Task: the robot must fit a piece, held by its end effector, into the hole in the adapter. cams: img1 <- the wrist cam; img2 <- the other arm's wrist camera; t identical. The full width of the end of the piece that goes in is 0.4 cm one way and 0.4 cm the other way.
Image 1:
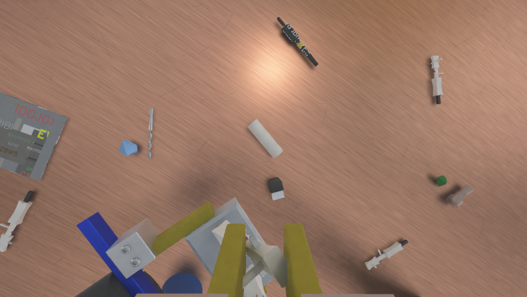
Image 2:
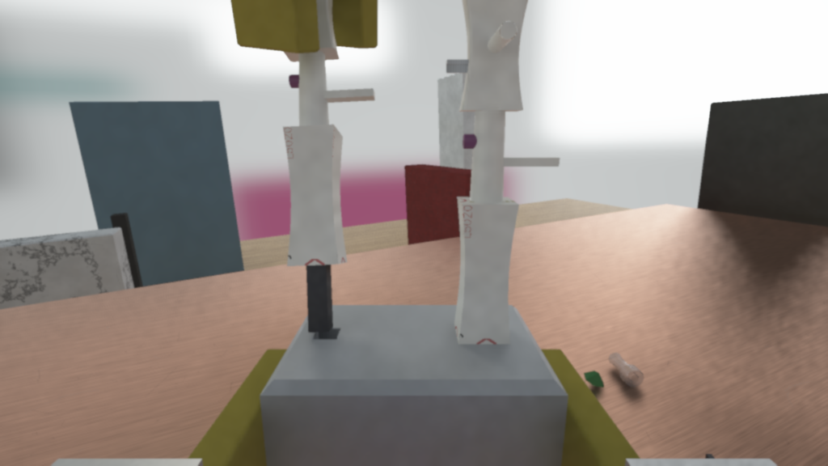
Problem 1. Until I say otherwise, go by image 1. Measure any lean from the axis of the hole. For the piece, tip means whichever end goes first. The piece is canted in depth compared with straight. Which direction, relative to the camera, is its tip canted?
Away from the camera
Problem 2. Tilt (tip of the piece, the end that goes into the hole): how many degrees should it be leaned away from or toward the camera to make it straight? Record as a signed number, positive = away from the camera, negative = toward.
-10°
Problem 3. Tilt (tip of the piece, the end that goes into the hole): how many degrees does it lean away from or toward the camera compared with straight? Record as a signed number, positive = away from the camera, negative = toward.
10°
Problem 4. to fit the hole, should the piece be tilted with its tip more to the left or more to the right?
right
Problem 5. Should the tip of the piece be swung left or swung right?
It should be swung right.
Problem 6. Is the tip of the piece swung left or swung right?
It's swung left.
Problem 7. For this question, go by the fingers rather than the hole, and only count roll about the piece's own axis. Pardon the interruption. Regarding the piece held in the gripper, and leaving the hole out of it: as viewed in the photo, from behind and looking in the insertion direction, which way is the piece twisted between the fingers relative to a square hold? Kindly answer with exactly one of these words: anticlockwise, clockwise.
anticlockwise
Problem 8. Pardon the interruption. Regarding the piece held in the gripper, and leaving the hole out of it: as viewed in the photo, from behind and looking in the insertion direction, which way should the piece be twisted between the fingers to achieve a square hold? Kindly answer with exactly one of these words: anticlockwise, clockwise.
clockwise
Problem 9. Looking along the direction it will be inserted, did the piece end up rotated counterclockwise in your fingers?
Yes
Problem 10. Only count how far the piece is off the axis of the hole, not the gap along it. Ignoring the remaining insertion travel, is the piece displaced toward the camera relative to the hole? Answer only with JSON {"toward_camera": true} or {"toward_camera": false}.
{"toward_camera": true}
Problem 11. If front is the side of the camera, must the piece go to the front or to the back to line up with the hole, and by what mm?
To the back, 1.0 mm.
